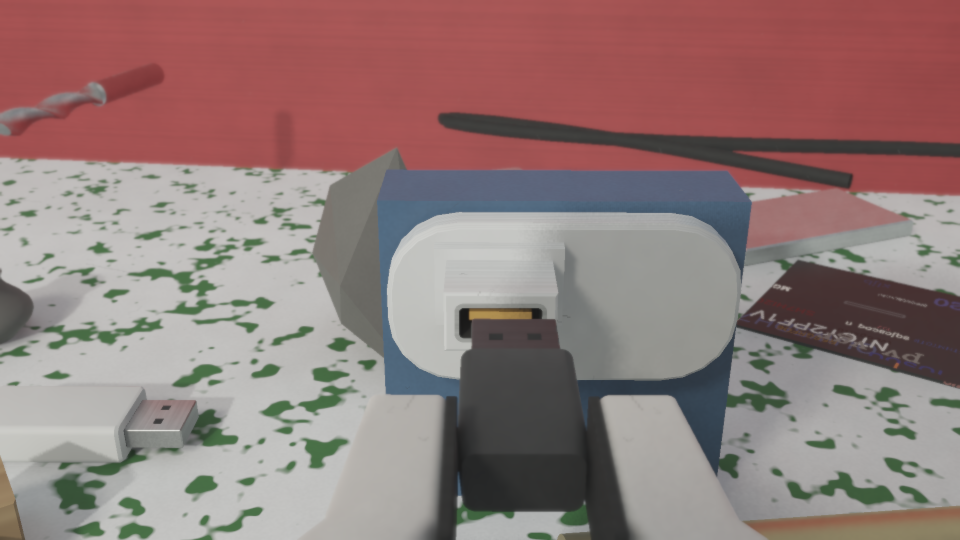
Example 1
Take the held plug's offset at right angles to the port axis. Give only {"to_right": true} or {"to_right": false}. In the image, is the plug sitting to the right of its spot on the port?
{"to_right": true}

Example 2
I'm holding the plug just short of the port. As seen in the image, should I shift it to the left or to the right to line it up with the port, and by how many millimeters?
To the left, 1.9 mm

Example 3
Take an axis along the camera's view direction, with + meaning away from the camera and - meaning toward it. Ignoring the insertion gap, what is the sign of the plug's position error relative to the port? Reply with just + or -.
-

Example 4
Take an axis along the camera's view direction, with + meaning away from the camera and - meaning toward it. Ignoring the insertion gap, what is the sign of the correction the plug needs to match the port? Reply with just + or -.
+
